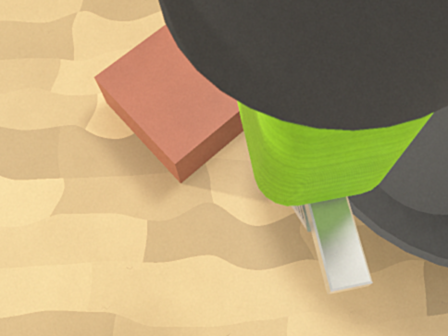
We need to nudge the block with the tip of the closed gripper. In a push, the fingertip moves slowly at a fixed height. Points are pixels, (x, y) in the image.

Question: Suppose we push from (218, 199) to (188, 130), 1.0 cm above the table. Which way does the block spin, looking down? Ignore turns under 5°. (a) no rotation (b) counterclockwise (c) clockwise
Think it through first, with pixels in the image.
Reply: In the image, it goes mostly up.
The center of mass is at (177, 99). Projected to the push's height, it's at (178, 104).
The push's line passes through the center of mass.
Pushing up, through the center of mass, slides it with almost no turn.
Answer: a
